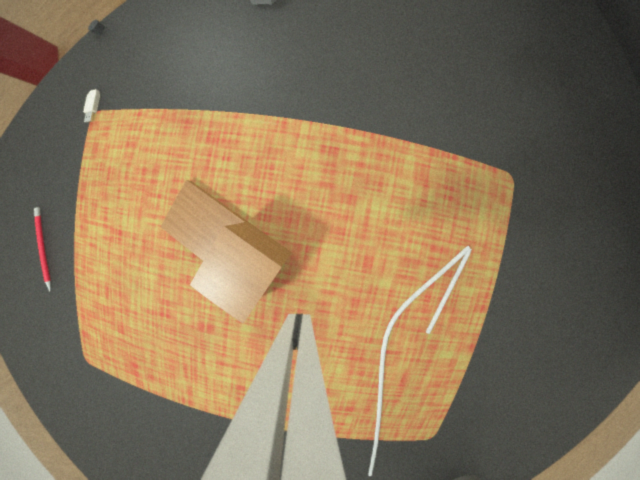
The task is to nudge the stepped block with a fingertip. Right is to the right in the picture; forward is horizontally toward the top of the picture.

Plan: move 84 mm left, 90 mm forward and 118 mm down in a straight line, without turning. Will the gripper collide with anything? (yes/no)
no
